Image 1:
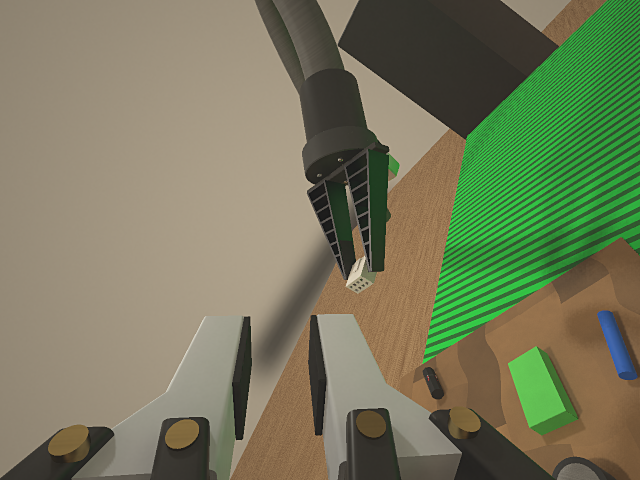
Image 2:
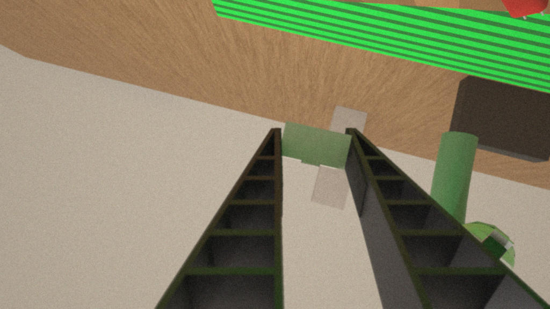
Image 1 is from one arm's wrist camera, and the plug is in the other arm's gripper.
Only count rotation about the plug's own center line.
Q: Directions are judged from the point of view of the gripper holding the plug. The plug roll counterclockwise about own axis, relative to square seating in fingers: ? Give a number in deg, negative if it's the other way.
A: -13.1
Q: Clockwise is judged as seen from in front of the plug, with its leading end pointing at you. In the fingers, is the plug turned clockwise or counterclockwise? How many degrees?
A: 13.1° counterclockwise
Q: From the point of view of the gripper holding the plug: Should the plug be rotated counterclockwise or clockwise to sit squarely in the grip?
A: counterclockwise
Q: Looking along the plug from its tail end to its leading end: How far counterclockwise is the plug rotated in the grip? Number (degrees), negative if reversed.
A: -13.1
